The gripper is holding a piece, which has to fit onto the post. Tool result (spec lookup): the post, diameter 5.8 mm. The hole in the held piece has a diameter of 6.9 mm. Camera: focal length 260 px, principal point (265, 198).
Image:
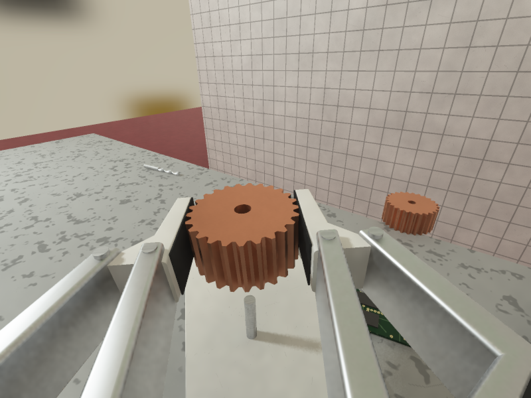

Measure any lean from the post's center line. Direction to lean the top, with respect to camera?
Away from the camera.
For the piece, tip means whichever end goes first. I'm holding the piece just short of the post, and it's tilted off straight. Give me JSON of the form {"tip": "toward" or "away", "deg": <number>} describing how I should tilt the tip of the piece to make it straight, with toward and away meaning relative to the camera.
{"tip": "toward", "deg": 2.6}
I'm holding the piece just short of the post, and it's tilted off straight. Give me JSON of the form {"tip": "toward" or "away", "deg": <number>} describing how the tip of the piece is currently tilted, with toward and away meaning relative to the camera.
{"tip": "away", "deg": 2.6}
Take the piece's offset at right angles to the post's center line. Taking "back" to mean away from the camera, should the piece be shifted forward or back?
back
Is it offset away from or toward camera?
Toward
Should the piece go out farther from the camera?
Yes
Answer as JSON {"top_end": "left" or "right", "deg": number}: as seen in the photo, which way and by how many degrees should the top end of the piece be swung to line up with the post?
{"top_end": "right", "deg": 2.5}
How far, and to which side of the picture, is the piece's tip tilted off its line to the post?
2.5° to the right
